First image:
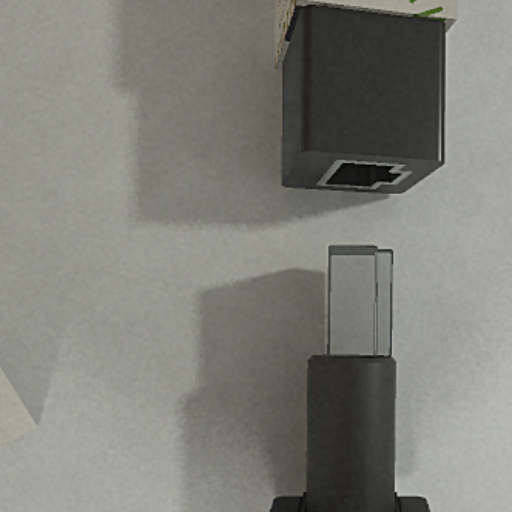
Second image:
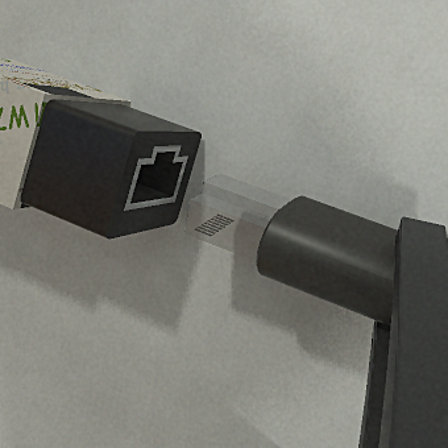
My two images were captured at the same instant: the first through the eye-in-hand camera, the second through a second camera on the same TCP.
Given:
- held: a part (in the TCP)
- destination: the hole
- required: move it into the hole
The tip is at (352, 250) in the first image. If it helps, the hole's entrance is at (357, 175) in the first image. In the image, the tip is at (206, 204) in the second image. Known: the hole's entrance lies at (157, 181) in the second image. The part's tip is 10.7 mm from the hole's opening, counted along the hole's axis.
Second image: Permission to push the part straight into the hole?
No. Turn the part 14 degrees clockwise, as seen from its rear end. Move the part 0.7 mm toward the top of the picture. Then slide it straight in.
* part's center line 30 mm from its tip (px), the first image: (350, 461)
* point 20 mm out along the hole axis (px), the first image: (357, 316)
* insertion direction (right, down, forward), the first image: [0.00, -1.00, 0.00]
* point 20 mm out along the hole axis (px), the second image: (252, 218)
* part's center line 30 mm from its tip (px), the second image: (359, 262)
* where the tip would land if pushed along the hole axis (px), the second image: (156, 185)
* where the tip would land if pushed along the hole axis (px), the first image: (353, 174)
